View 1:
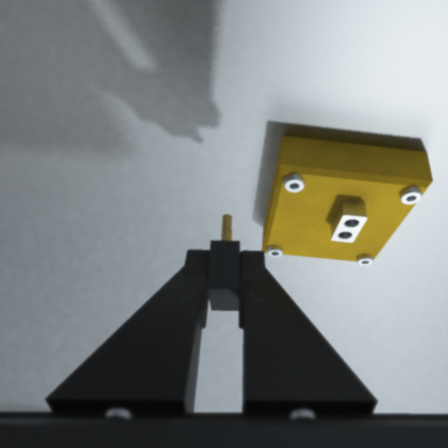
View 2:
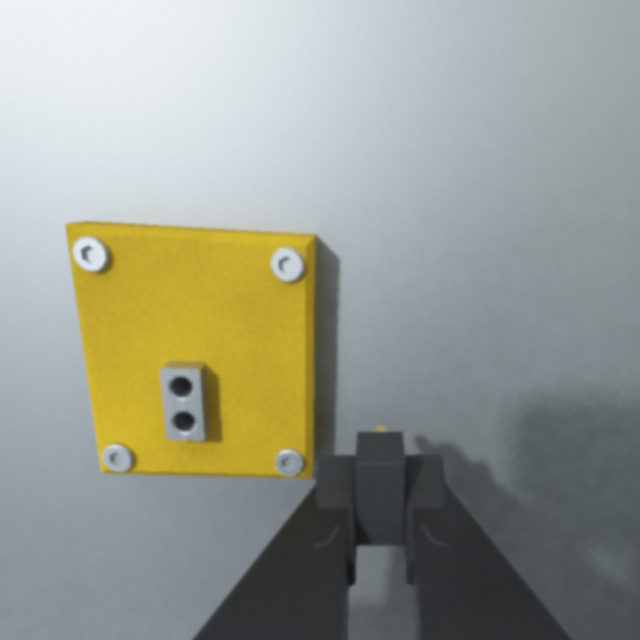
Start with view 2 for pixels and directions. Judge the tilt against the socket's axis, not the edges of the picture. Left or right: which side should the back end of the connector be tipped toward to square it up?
Right

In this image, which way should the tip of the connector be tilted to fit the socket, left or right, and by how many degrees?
Left, 3 degrees

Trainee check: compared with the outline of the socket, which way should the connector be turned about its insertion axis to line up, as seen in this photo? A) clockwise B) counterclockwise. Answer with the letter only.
A

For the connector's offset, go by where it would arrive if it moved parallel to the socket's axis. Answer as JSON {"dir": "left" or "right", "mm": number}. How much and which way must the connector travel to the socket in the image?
{"dir": "left", "mm": 44.1}
